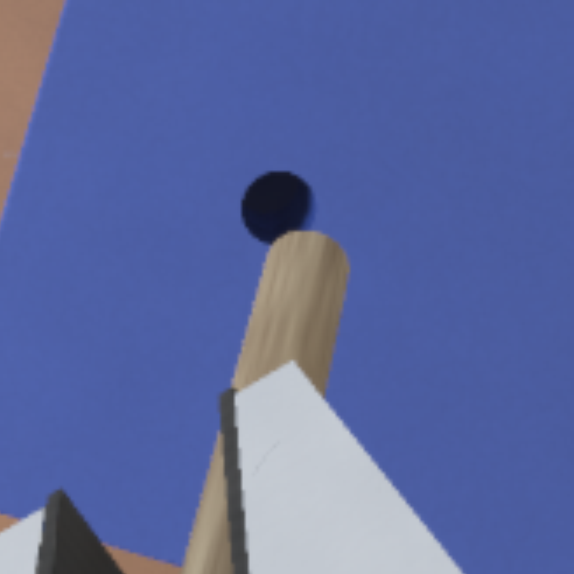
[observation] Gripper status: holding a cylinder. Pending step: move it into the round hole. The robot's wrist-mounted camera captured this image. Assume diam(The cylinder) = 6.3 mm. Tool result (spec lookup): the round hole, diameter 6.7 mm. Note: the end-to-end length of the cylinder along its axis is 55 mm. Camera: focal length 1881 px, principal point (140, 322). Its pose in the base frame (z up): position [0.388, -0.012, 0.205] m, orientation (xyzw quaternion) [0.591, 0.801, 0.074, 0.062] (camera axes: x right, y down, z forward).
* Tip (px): (307, 266)
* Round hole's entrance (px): (278, 208)
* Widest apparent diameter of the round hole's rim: 76 px
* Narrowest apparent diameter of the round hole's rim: 74 px
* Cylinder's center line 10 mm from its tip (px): (290, 337)
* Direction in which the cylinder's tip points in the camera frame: [0.19, -0.53, 0.83]

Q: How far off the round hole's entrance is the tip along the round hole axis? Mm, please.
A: Unclear from nearly end-on: roughly 23 to 40 mm. A look from the side would settle it.
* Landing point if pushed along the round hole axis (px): (284, 217)

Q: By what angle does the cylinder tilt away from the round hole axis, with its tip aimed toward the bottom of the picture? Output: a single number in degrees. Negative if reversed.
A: -21

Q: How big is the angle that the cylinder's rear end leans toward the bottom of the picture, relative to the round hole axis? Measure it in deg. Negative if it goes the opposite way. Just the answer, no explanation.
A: 21

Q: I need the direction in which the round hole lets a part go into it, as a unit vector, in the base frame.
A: [0.00, 0.00, -1.00]

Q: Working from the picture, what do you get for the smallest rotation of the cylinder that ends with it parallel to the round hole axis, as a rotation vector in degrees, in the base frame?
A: [-4, -23, 0]

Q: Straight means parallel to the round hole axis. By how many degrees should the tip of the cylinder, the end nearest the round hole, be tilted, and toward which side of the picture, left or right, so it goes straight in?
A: 10° to the left

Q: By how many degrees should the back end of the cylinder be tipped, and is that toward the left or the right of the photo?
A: 10°, toward the right.

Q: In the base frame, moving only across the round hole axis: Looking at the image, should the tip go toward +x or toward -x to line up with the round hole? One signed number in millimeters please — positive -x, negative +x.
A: 1

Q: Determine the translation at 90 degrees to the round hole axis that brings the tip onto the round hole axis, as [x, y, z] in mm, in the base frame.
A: [-0.7, -0.7, 0.0]

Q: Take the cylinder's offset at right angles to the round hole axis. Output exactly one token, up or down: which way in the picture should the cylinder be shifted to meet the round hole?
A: up

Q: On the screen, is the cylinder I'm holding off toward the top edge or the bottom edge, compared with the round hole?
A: bottom
